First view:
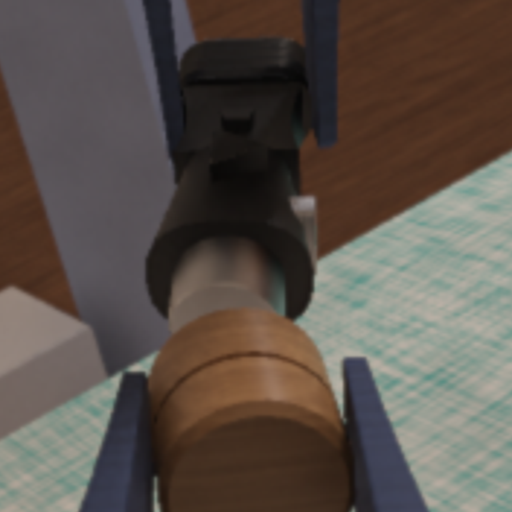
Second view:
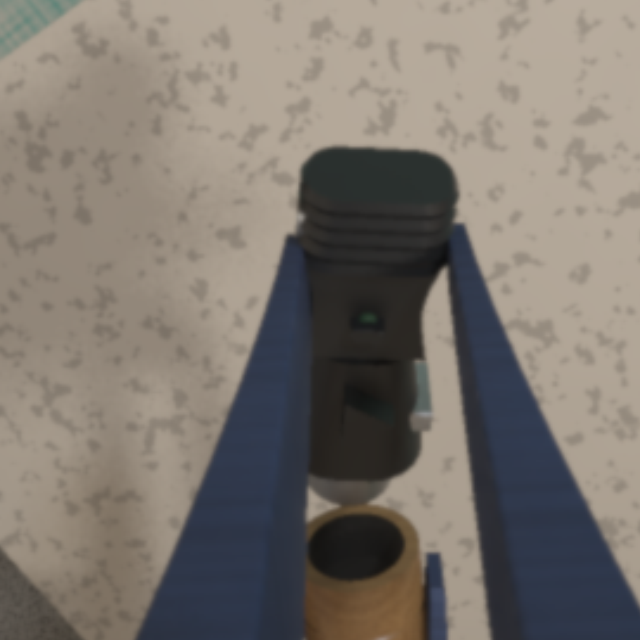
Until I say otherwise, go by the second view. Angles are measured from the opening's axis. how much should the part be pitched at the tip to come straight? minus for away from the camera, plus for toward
+15°
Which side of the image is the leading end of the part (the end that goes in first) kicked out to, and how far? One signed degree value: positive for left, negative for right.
9°
